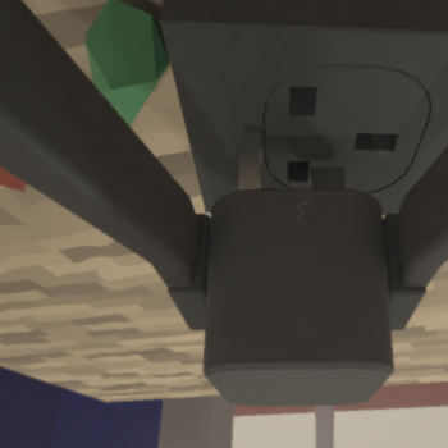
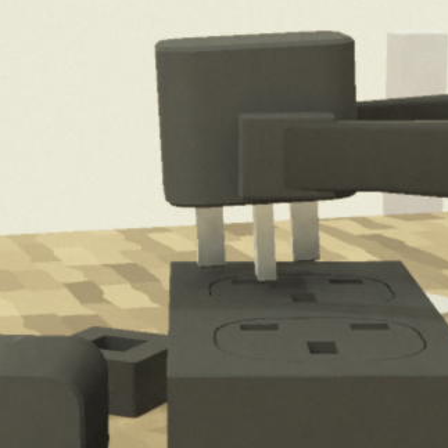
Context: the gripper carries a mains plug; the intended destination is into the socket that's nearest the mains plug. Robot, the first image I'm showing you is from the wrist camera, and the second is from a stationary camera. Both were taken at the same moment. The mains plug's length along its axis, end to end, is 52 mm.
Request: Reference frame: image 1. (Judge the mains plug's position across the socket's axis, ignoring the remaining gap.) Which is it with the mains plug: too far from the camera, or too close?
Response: Too far from the camera, 6.9 mm.
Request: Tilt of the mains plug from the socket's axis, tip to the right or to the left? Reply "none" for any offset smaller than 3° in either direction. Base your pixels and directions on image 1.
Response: none
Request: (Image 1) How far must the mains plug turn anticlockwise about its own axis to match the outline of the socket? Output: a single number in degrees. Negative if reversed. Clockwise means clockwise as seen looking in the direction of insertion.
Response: -2
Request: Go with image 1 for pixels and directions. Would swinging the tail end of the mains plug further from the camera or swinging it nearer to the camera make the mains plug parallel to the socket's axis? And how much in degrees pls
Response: nearer, 3°
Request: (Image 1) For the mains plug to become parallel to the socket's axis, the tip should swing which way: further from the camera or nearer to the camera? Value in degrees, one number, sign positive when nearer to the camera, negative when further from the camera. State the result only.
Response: -3
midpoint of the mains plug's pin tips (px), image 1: (295, 171)
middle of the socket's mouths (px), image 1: (342, 141)
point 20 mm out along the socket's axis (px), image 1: (345, 217)
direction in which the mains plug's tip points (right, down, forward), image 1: [-0.01, -0.95, 0.32]
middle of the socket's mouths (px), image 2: (300, 290)
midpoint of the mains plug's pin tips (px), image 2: (262, 271)
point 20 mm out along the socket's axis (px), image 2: (302, 201)
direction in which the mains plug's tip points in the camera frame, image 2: [0.05, 0.97, 0.24]
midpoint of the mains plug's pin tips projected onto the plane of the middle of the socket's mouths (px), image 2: (262, 281)
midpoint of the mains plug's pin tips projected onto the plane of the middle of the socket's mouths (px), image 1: (295, 163)
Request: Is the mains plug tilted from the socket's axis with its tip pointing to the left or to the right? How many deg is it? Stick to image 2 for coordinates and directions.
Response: right, 3°
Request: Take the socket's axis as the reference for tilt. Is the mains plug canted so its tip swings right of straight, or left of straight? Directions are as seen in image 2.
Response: Right
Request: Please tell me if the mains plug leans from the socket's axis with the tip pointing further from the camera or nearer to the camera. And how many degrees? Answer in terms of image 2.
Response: further, 1°
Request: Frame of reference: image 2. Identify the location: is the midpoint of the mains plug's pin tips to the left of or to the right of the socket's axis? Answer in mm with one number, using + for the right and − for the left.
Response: -8.6
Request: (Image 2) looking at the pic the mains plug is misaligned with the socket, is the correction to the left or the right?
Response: to the right
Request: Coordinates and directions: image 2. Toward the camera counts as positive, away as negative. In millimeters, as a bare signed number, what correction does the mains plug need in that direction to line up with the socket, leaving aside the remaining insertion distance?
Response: 9.8
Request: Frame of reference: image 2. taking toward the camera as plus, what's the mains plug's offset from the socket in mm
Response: -9.8 mm
